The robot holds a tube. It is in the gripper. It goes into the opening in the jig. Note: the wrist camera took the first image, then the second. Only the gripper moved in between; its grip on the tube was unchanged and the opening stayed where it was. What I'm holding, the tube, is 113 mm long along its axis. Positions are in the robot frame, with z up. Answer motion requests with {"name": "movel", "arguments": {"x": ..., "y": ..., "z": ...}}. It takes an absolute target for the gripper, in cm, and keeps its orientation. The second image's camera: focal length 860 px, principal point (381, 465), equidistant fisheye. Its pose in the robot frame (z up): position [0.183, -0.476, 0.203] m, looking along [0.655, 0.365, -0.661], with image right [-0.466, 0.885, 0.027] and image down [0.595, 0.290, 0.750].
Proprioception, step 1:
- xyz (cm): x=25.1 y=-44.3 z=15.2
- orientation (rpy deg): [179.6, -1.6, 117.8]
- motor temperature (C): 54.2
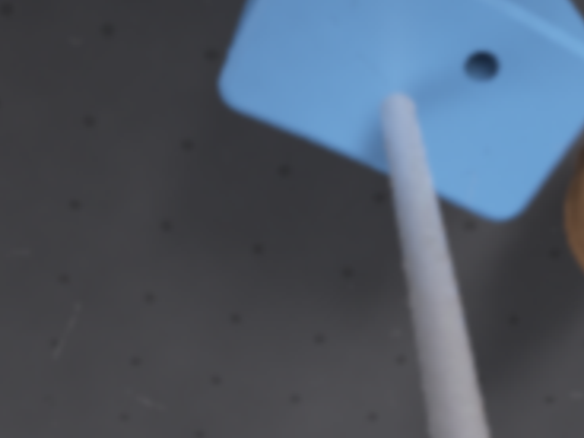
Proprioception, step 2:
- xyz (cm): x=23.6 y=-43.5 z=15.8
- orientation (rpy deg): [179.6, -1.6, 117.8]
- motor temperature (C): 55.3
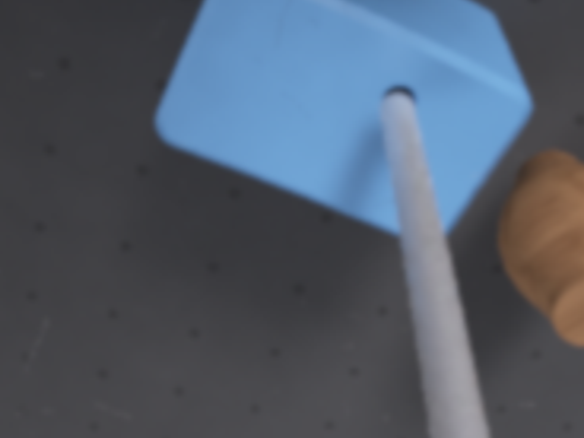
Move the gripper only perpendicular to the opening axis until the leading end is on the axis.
{"name": "movel", "arguments": {"x": 23.7, "y": -43.4, "z": 15.8}}

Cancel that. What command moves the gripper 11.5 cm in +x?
{"name": "movel", "arguments": {"x": 35.1, "y": -43.5, "z": 15.8}}

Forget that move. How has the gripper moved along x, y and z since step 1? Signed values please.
x=-1.5 y=0.8 z=0.6

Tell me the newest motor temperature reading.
55.3 C
